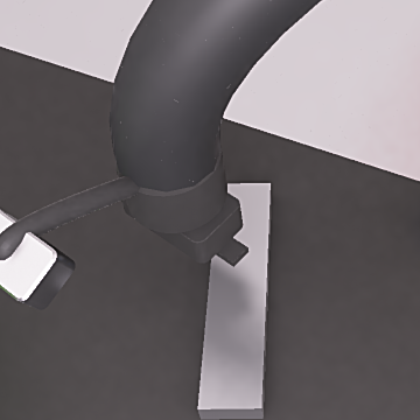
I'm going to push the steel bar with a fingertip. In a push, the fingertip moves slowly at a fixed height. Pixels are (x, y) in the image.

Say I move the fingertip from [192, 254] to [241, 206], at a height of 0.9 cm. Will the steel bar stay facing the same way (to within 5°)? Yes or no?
No
